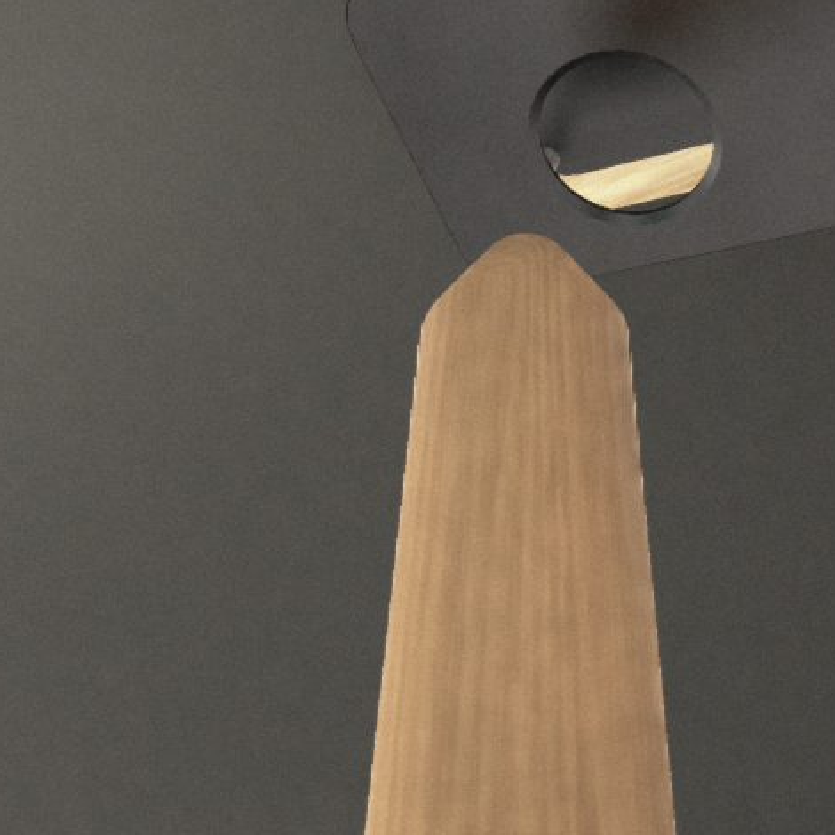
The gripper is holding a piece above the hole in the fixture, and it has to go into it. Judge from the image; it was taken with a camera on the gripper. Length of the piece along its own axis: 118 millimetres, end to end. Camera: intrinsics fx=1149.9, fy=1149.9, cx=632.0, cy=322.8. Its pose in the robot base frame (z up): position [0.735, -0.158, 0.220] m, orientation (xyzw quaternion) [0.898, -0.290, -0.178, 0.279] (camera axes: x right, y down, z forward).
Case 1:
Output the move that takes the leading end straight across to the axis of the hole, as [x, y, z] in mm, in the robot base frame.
[4.9, -5.4, 0.0]
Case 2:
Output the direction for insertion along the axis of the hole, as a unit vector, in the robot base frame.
[0.00, 0.00, -1.00]
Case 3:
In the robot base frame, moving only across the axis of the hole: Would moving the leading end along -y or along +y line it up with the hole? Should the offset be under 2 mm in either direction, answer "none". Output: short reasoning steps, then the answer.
Move right ≈ 7.2 mm, along [0.53, -0.85, 0.00]
Move to the far side ≈ -1.3 mm, along [-0.85, -0.53, 0.00]
y: 7.2 × -0.85 + -1.3 × -0.53 = -5.4 mm
So: -y
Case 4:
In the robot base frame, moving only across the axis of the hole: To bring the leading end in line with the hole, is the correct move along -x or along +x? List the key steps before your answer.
Move right ≈ 7.2 mm, along [0.53, -0.85, 0.00]
Move to the far side ≈ -1.3 mm, along [-0.85, -0.53, 0.00]
x: 7.2 × 0.53 + -1.3 × -0.85 = 4.9 mm
So: +x
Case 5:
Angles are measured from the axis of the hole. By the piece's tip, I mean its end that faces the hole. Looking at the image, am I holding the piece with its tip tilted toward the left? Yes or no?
Yes
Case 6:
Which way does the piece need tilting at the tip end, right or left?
Right
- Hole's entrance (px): [623, 142]
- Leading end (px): [526, 268]
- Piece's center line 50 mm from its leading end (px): [524, 560]
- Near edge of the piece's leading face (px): [538, 234]
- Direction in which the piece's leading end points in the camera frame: [-0.06, -0.66, 0.75]
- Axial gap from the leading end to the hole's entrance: 40.0 mm
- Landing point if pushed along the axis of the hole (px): [581, 133]
